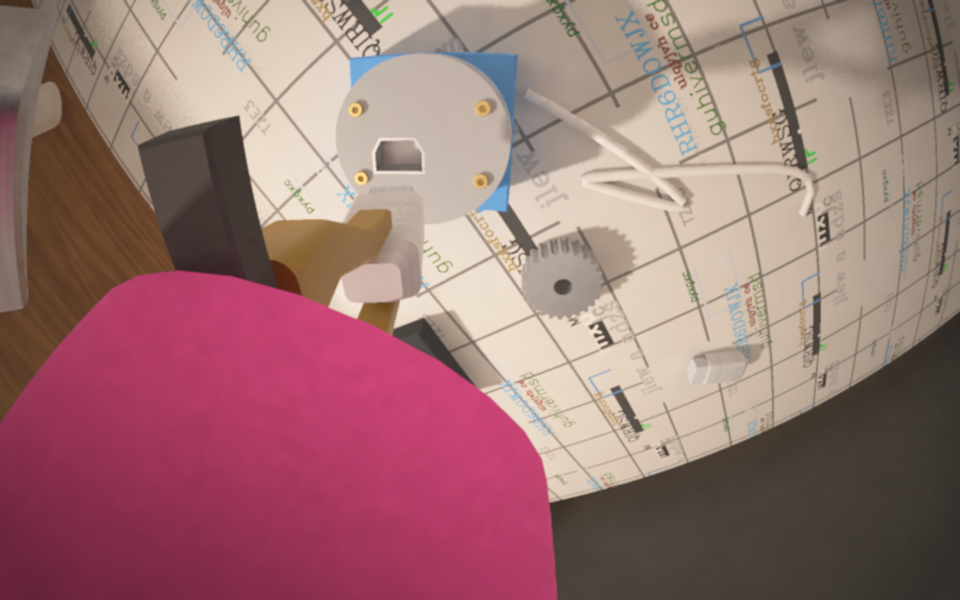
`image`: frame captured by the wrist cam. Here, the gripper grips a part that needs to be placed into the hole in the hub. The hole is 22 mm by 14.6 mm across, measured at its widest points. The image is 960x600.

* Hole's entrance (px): (398, 155)
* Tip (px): (392, 203)
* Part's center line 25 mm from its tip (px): (384, 233)
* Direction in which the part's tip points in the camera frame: [-0.09, -0.60, 0.80]
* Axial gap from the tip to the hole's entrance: 34.2 mm
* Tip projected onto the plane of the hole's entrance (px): (414, 175)
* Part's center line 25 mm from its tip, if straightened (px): (369, 232)
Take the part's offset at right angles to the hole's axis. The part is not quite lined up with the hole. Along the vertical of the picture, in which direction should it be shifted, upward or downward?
Upward
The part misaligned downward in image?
Yes
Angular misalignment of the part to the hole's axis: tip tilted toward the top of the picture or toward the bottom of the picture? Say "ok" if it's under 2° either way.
ok
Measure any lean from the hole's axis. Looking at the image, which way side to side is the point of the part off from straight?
Left
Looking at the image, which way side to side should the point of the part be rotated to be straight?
Right
